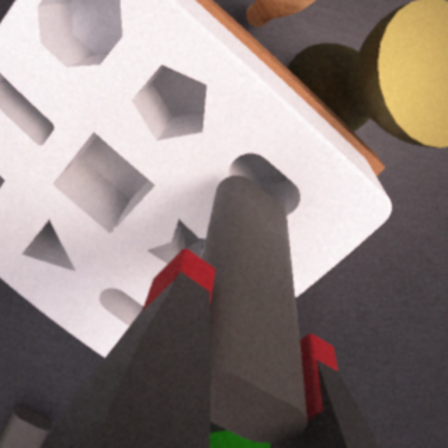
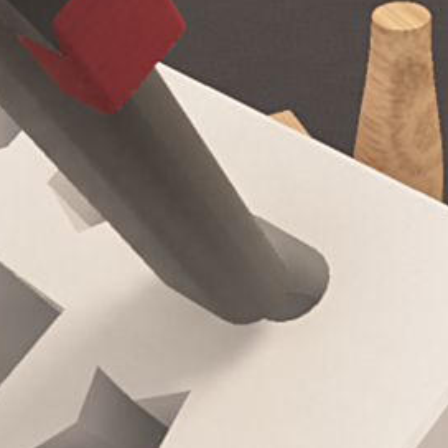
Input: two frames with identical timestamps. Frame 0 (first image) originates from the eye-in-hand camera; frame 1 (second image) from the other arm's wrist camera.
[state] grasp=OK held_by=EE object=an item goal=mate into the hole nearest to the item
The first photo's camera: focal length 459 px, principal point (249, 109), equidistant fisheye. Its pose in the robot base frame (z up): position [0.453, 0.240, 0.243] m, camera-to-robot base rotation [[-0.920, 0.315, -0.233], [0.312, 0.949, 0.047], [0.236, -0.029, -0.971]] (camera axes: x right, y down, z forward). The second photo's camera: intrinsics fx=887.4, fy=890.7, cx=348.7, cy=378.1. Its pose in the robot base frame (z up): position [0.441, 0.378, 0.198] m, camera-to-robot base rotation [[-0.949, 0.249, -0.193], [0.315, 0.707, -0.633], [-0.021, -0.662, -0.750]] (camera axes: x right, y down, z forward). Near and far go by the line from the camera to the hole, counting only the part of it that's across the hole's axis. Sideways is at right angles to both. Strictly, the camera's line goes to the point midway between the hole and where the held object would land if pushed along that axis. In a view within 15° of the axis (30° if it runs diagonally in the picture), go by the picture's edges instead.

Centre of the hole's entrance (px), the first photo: (264, 186)
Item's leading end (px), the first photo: (251, 206)
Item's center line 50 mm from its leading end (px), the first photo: (246, 313)
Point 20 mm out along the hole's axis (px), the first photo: (265, 216)
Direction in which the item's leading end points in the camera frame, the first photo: [0.02, -0.26, 0.97]
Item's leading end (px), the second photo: (220, 270)
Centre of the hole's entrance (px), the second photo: (259, 265)
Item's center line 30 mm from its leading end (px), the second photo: (123, 147)
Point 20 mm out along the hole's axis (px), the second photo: (208, 192)
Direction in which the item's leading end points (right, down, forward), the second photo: [0.27, 0.39, 0.88]
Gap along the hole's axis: 6.5 mm
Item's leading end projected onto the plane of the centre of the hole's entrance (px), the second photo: (236, 291)
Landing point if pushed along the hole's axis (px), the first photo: (252, 197)

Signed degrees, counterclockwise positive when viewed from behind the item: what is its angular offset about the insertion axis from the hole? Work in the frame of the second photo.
+2

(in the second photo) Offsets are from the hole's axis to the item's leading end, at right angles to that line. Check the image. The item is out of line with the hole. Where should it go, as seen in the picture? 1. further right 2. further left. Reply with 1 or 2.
1

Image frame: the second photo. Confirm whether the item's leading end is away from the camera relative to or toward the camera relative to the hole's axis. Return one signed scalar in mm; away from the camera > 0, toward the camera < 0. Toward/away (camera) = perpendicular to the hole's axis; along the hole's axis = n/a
-1.3

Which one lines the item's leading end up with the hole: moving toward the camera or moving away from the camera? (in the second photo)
Away

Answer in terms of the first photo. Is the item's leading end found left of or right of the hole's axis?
Left

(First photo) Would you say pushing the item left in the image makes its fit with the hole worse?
Yes
